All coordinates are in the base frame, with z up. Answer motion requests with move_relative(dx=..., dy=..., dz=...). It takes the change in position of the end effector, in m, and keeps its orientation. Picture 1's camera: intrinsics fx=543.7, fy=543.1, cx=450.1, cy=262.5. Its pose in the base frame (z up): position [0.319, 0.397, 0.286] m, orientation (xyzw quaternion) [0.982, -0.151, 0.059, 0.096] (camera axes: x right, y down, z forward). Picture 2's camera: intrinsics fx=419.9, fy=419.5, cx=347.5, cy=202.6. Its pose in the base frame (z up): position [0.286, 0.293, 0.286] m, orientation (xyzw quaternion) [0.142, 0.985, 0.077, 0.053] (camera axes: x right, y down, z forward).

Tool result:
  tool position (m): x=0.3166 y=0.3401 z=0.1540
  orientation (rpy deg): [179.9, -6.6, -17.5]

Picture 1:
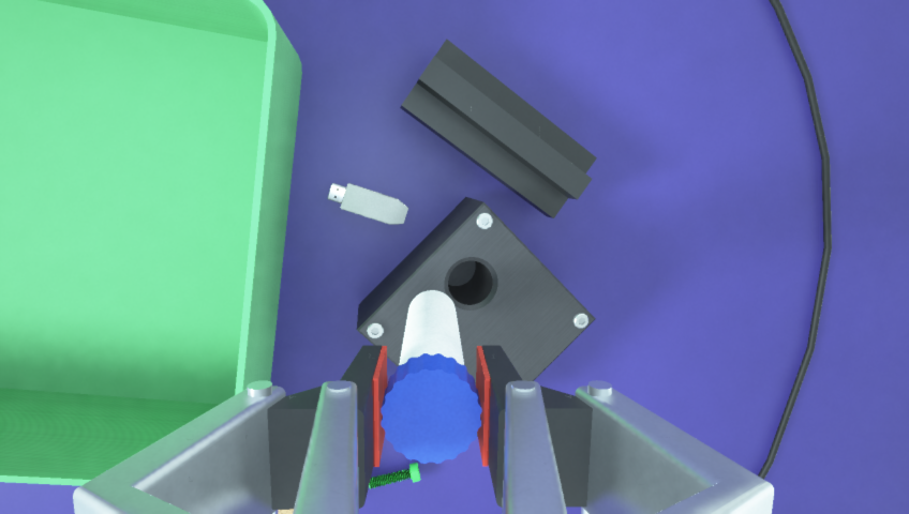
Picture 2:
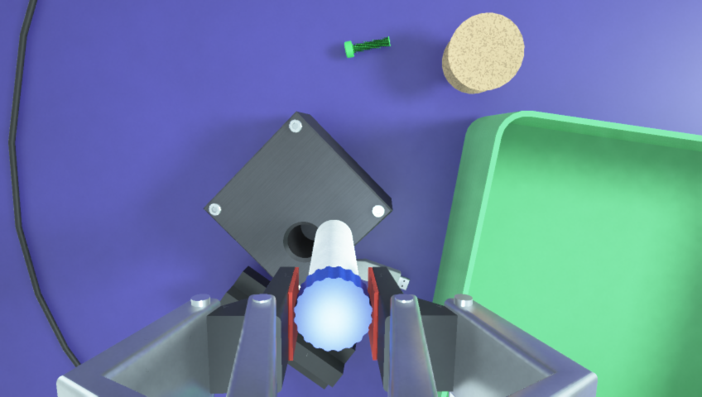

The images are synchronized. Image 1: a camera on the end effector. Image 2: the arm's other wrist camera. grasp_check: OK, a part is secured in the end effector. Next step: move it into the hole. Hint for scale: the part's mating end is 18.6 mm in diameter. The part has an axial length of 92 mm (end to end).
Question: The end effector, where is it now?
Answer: x=0.3166 y=0.3401 z=0.1540
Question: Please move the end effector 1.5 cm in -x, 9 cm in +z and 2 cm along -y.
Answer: move_relative(dx=-0.0150, dy=-0.0200, dz=0.0900)
